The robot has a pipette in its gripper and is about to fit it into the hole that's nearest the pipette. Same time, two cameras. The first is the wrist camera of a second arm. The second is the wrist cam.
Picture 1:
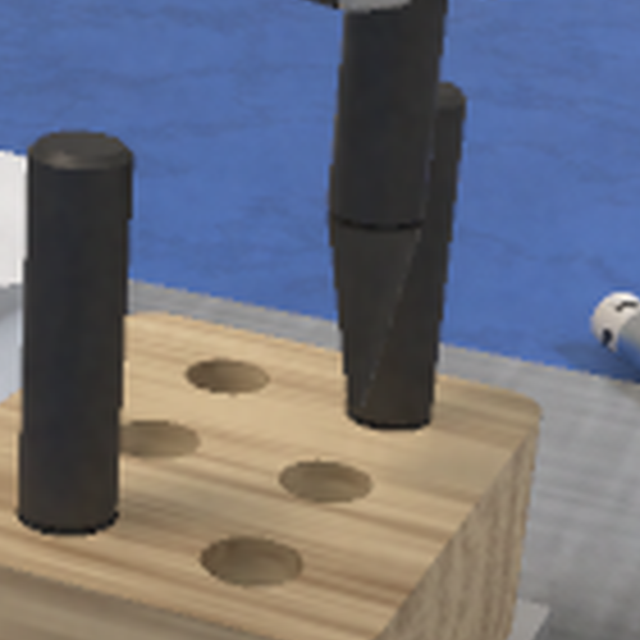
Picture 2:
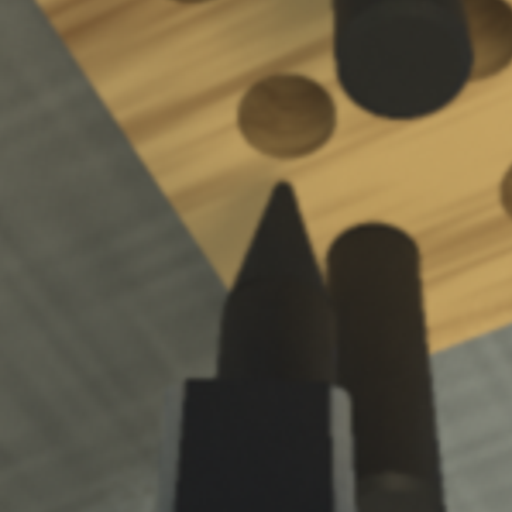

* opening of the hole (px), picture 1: (325,481)
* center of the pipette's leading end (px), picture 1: (356,403)
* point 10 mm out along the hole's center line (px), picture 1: (333,401)
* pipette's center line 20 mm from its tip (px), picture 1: (373,236)
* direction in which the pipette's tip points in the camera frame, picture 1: [-0.08, 0.91, 0.40]
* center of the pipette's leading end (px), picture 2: (283,188)
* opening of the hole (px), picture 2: (287,117)
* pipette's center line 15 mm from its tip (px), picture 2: (280,273)
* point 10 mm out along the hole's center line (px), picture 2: (286,166)
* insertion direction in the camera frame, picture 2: [0.04, -0.54, 0.84]
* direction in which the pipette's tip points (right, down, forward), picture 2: [0.05, -0.54, 0.84]
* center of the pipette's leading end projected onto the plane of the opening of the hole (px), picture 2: (284,143)
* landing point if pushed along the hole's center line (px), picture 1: (349,475)
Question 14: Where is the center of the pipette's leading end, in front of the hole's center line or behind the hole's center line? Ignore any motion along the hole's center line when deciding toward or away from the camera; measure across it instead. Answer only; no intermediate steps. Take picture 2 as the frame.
behind
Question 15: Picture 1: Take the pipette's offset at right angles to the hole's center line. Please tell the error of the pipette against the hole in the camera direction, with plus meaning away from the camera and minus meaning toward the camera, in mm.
+2 mm
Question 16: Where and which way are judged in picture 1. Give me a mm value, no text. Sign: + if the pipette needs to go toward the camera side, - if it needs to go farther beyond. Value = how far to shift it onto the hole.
2
